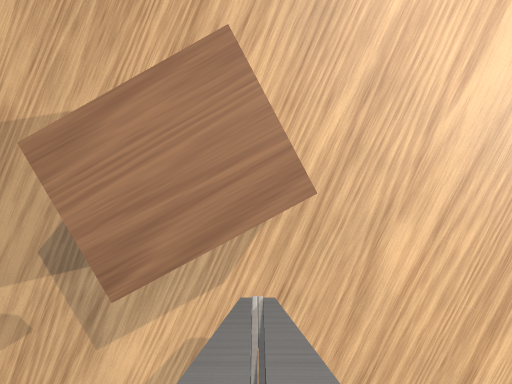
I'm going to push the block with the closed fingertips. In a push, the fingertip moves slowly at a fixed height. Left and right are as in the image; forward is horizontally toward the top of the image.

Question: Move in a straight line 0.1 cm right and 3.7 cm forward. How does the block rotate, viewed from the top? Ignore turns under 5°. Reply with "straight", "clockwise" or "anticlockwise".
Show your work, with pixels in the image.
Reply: The push goes from (257, 307) to (261, 189).
In the image, it goes mostly up.
The center of mass is at (191, 167). Projected to the push's height, it's at (178, 168).
The push's line passes right of the center of mass.
Pushing up, right of the center of mass, turns it counterclockwise.
Answer: anticlockwise
